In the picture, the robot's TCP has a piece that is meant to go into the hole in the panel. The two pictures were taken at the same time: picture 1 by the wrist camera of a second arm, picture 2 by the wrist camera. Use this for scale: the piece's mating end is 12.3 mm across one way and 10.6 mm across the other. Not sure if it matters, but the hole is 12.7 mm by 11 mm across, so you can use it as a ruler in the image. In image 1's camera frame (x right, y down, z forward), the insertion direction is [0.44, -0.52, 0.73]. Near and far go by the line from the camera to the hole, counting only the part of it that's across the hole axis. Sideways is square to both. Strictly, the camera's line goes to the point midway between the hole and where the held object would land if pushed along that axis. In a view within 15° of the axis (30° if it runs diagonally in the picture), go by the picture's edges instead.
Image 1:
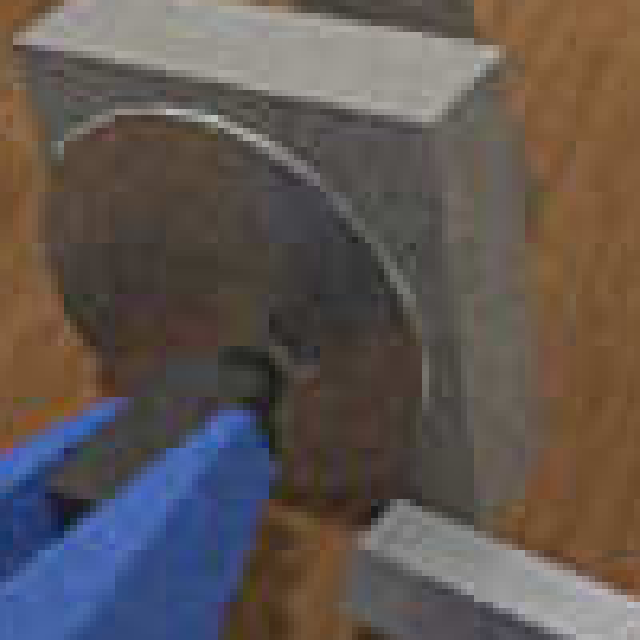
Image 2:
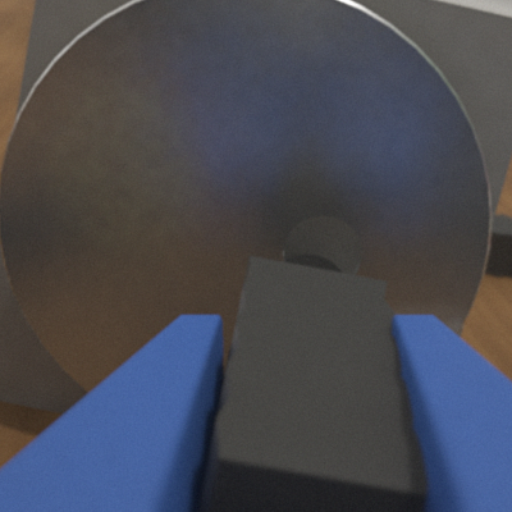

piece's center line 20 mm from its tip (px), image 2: (306, 401)
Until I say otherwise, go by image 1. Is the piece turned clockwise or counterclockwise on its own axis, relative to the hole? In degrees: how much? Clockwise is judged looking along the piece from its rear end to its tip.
1.5° counterclockwise
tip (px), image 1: (254, 373)
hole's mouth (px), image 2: (322, 253)
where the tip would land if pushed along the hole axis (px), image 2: (306, 264)
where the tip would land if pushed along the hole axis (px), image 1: (282, 344)
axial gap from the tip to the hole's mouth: 7.2 mm
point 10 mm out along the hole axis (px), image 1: (251, 377)
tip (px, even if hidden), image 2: (306, 291)
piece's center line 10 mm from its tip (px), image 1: (214, 416)
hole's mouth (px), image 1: (290, 336)
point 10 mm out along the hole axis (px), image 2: (324, 291)
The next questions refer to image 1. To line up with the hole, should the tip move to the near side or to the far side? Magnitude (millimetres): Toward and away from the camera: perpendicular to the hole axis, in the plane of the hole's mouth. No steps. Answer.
2.7 mm to the near side
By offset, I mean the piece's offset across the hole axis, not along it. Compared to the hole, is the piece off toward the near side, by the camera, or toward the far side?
Toward the far side, 2.7 mm.
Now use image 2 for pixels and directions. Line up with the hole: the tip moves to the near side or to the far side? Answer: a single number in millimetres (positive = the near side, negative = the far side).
+1.5
